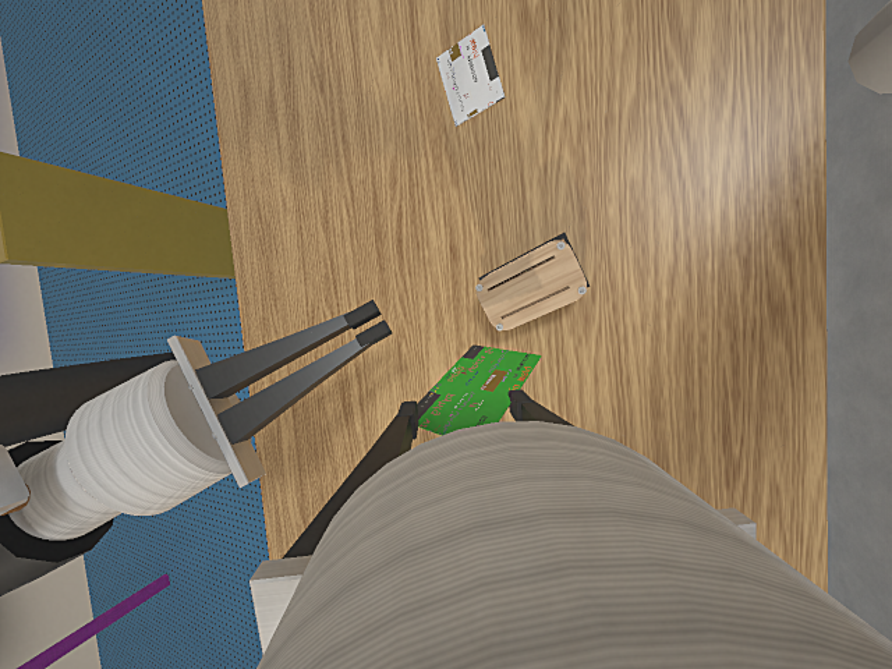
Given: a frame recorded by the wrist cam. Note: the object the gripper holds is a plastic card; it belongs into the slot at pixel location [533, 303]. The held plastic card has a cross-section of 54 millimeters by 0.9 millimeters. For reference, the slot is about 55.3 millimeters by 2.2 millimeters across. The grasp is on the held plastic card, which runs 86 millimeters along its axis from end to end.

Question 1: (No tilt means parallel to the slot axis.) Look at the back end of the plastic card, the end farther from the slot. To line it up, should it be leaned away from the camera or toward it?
Toward it
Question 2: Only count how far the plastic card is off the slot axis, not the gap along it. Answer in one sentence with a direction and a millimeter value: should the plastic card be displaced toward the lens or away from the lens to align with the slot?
It should be displaced 31.9 mm toward the lens.
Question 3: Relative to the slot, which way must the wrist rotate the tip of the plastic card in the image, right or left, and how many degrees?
Left, 12 degrees
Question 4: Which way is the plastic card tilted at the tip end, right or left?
Right
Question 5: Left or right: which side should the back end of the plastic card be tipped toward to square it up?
Right
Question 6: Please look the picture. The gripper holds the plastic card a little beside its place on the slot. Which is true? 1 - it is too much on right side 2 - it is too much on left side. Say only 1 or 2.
2
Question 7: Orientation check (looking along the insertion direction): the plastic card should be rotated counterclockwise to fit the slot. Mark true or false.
True
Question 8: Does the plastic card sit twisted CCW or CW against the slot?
It sits twisted 23° CW.
